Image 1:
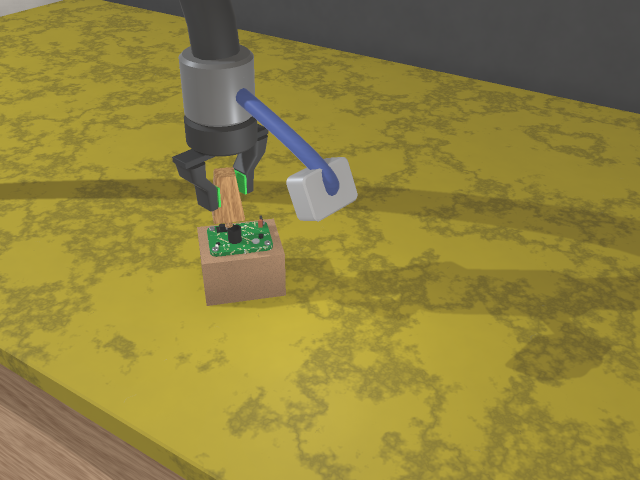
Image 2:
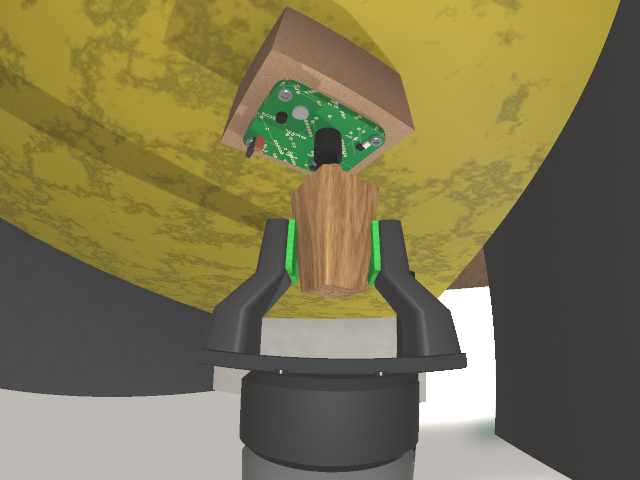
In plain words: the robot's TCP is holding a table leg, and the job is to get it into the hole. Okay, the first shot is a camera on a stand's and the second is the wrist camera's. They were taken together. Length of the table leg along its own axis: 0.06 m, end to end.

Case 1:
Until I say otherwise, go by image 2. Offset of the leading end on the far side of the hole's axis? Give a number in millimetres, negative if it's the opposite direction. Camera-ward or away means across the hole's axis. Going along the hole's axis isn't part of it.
+4.0
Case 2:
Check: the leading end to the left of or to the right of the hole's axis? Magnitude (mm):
right, 3.1 mm
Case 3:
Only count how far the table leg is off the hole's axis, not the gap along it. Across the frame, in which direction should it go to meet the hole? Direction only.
left
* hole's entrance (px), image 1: (234, 228)
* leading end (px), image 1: (228, 225)
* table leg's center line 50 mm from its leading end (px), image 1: (225, 181)
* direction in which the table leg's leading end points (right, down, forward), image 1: [-0.01, 0.83, 0.56]
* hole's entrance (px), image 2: (327, 158)
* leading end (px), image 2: (334, 168)
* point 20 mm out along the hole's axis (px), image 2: (326, 194)
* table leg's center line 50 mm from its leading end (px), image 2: (333, 269)
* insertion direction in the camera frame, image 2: [0.03, -0.92, 0.39]
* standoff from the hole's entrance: 2.3 mm
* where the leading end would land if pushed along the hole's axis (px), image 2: (334, 164)
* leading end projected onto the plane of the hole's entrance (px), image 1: (229, 227)
